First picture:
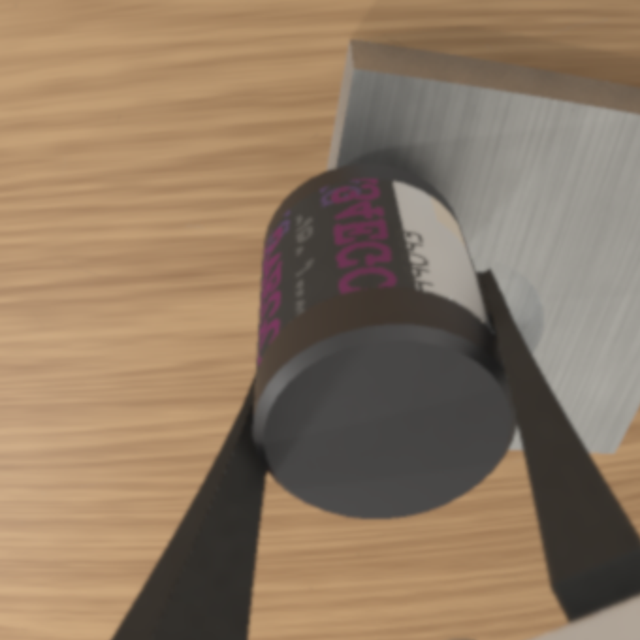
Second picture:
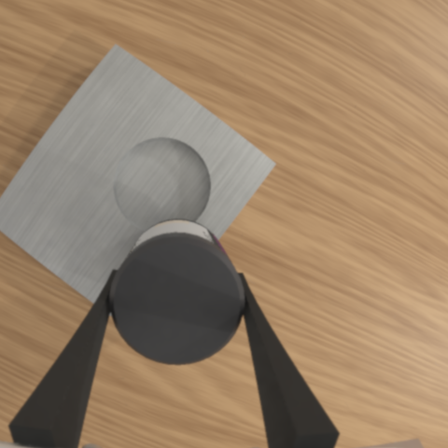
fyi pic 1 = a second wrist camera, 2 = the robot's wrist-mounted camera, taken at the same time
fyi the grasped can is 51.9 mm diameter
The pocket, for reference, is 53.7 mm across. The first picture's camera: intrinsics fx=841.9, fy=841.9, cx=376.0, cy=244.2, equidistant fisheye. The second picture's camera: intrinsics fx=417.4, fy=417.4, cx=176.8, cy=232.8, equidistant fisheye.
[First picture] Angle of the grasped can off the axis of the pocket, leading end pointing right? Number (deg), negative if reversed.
-1

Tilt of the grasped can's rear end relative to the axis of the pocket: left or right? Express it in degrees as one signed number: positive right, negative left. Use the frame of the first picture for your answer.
1

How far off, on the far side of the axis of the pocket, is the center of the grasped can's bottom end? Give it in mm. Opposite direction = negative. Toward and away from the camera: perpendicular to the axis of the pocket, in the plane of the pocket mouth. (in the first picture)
-39

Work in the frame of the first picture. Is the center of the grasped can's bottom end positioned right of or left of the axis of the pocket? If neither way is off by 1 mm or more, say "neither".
Left

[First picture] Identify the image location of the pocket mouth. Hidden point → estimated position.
[455, 331]

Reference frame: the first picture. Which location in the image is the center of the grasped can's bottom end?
[362, 250]

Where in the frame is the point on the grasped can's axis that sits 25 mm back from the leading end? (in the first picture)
[370, 305]

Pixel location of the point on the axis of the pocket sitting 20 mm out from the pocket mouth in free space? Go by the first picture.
[465, 378]

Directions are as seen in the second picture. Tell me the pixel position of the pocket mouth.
[162, 185]

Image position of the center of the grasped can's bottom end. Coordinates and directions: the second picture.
[177, 266]

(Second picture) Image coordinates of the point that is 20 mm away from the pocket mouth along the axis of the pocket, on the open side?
[161, 184]

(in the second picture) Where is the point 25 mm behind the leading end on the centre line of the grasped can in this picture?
[177, 277]

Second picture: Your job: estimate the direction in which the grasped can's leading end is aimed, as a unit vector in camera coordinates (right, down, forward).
[0.01, -0.13, 0.99]

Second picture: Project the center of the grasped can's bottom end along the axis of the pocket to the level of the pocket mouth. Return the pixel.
[177, 264]

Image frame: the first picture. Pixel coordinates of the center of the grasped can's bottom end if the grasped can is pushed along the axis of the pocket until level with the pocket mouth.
[361, 236]

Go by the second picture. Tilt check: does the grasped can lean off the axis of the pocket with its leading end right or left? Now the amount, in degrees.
2 degrees right

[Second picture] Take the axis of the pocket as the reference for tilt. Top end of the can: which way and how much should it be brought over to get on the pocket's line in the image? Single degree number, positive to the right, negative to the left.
2°
